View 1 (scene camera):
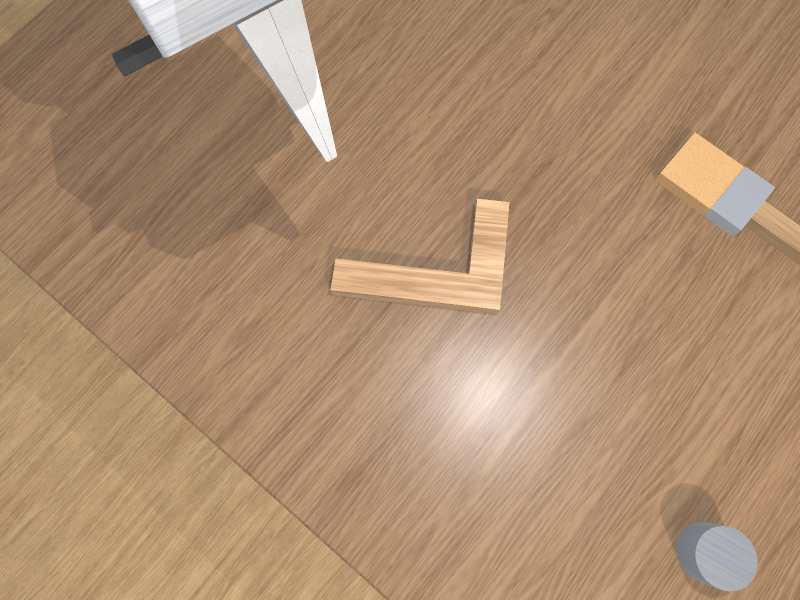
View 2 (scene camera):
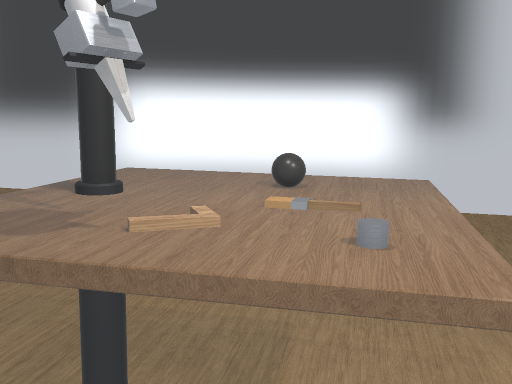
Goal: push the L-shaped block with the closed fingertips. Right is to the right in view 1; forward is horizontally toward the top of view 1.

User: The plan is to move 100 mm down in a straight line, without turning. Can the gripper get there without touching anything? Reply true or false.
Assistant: true
